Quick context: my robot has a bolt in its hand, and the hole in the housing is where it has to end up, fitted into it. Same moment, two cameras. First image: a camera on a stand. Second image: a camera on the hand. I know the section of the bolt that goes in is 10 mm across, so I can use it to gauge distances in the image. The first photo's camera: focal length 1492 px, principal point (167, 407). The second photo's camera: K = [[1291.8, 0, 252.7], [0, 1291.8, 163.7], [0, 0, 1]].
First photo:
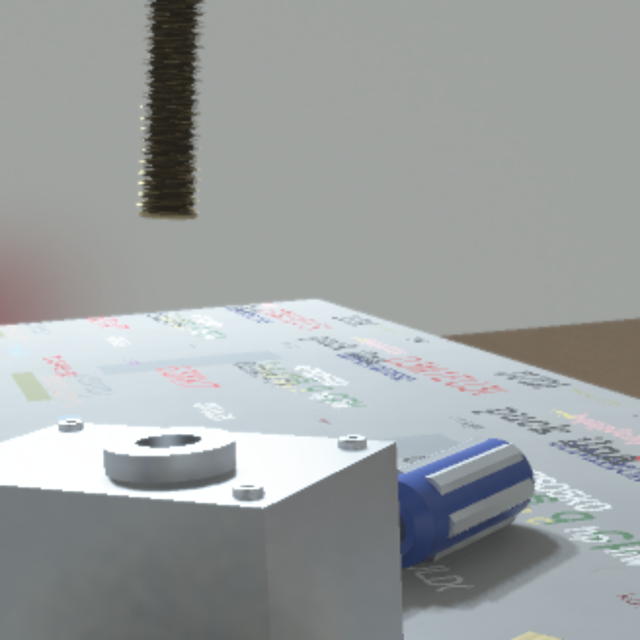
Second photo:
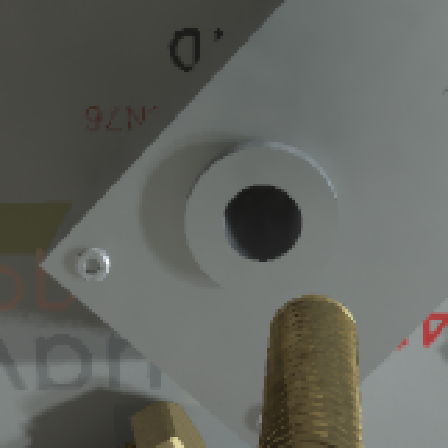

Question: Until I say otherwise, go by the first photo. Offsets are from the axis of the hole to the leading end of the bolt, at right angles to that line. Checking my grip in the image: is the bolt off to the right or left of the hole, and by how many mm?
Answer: Right, 2.1 mm
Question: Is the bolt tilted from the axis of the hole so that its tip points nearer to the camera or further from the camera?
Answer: Further
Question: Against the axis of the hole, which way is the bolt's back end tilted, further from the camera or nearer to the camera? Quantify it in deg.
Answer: 2.4° nearer
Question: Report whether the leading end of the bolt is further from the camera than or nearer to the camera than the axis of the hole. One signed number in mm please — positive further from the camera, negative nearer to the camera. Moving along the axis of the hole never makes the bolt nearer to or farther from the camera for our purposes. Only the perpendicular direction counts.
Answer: 6.0
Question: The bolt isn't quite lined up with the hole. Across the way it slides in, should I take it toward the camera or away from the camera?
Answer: toward
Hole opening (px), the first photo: (168, 440)
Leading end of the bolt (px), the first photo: (167, 217)
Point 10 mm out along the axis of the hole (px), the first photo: (164, 379)
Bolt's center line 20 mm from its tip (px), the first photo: (172, 89)
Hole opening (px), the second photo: (262, 223)
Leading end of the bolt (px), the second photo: (313, 332)
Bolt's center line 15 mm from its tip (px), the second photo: (311, 395)
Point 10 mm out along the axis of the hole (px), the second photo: (262, 243)
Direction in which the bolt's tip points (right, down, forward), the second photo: [0.06, -0.30, 0.95]
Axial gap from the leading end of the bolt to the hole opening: 35.3 mm
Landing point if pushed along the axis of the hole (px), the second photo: (302, 244)
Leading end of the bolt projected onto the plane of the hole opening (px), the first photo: (181, 432)
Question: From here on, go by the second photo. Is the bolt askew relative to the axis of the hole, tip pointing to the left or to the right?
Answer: Right
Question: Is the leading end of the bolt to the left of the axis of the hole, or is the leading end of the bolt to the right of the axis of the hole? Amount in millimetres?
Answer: 5.2 mm right
